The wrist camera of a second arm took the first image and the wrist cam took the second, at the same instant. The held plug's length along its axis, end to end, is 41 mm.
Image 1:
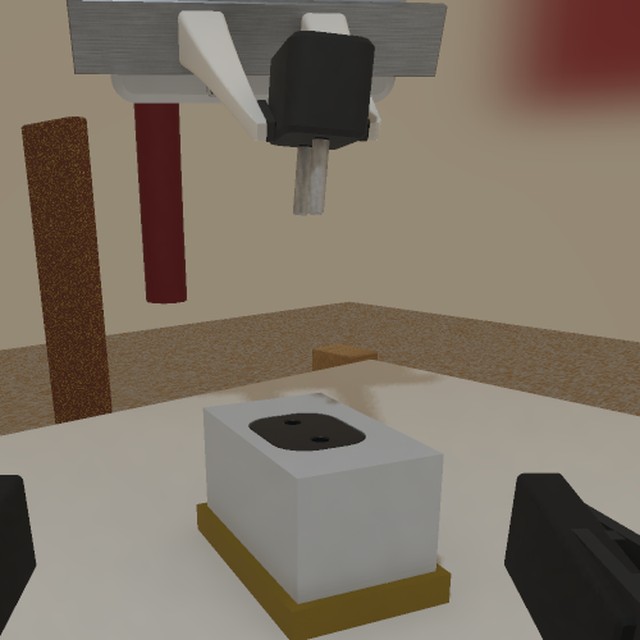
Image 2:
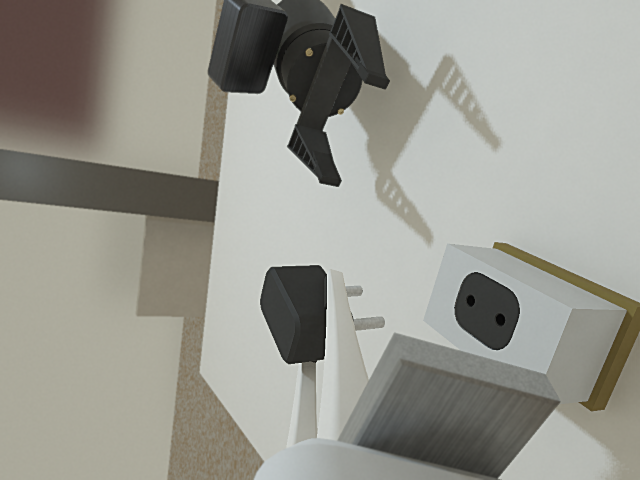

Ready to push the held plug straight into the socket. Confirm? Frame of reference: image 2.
Not yet. Swing the held plug's back end 5° toward the top of the picture, pivoting on its tip. Turn it 14° counterclockwise, as seen from its back end. Shift the held plug 0.5 mm toward the bottom of the picture and 0.8 mm to the near side. Then guide it straight in.
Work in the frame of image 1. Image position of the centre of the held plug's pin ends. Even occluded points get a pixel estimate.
(307, 214)
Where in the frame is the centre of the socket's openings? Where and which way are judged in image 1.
(305, 430)
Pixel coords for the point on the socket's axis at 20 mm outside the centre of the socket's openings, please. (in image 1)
(305, 364)
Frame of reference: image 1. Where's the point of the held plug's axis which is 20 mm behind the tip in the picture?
(313, 135)
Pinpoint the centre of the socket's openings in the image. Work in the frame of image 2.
(484, 309)
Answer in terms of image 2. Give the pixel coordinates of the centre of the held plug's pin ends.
(371, 305)
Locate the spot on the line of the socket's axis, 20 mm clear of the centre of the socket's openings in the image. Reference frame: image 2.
(451, 309)
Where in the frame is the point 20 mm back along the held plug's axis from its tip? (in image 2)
(326, 309)
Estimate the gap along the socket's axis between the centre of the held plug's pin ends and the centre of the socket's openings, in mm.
61.6
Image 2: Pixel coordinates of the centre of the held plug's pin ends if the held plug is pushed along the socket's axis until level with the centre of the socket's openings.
(483, 308)
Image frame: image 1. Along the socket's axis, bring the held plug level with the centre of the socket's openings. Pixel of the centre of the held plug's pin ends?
(306, 431)
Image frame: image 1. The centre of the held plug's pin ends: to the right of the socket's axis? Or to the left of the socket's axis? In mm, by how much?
0.3 mm right
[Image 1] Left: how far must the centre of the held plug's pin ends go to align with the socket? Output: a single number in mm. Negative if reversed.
0.3
